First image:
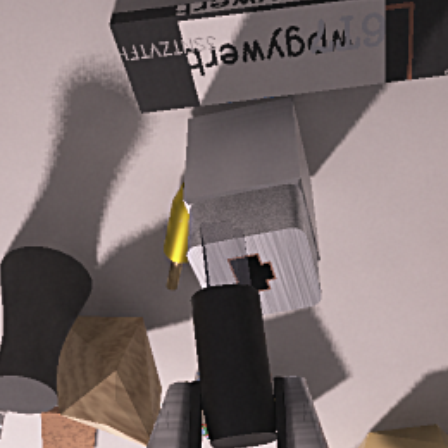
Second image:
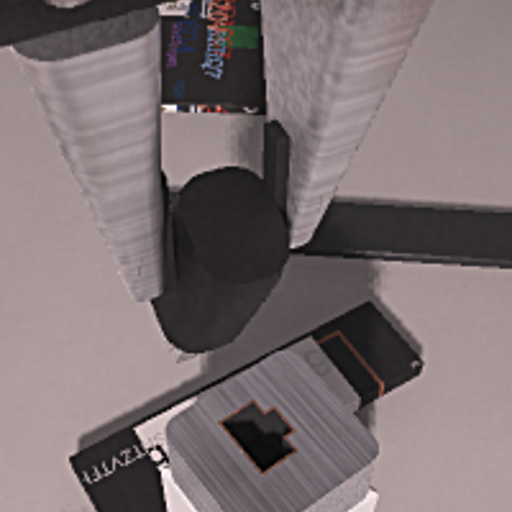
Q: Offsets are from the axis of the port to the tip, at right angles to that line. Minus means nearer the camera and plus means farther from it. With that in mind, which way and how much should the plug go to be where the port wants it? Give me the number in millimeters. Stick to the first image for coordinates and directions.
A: +20 mm
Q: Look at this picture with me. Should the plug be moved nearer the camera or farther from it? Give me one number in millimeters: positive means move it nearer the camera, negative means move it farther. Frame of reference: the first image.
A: -20 mm
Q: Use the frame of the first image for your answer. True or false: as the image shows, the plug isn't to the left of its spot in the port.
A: False
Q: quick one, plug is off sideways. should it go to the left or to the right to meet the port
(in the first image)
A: to the right
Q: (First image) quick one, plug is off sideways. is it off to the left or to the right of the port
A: to the left
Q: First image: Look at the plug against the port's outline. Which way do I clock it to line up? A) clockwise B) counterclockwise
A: B
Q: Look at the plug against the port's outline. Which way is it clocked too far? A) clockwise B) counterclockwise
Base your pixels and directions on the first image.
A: A
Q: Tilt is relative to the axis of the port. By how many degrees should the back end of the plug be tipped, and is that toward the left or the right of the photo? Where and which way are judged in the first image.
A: 6°, toward the left.
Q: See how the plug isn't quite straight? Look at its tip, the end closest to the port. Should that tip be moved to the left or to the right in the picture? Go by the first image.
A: Right
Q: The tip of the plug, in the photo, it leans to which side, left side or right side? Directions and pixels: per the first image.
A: left
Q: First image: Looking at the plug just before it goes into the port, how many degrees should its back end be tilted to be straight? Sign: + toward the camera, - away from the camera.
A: +20°
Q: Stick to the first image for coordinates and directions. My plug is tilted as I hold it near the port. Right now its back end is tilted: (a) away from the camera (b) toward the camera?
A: a
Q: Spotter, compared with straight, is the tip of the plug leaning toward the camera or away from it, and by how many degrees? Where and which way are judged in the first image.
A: Toward the camera, 20°
